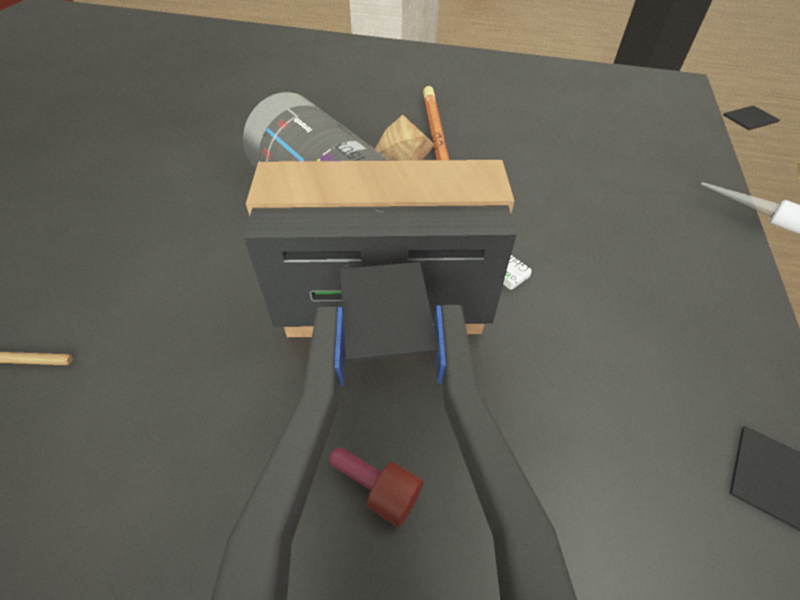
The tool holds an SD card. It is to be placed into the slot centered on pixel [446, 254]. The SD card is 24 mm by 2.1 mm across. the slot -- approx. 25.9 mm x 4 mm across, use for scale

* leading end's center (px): (380, 267)
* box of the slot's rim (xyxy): [408, 250, 484, 259]
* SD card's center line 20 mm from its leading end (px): (387, 319)
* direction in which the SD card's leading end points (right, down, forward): [-0.13, -0.76, 0.64]
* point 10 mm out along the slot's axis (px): (448, 276)
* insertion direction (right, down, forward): [-0.03, -0.77, 0.64]
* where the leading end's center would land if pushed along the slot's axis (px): (380, 232)
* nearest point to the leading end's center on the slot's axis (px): (450, 289)
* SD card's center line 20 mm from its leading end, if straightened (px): (380, 319)
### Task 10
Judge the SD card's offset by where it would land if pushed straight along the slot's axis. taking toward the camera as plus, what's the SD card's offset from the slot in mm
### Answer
+12.1 mm
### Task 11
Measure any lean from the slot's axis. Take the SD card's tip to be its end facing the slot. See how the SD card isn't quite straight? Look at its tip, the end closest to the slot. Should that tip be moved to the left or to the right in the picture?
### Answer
Right
